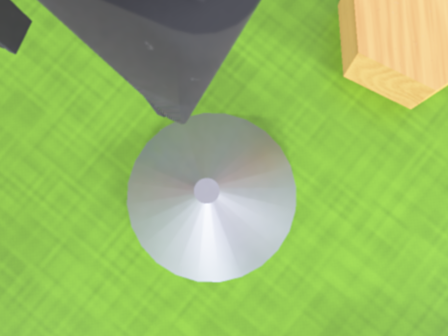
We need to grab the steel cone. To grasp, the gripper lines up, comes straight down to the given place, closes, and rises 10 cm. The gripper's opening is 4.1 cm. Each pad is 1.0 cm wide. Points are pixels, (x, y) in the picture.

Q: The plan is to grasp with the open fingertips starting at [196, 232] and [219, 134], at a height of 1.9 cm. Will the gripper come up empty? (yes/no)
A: yes
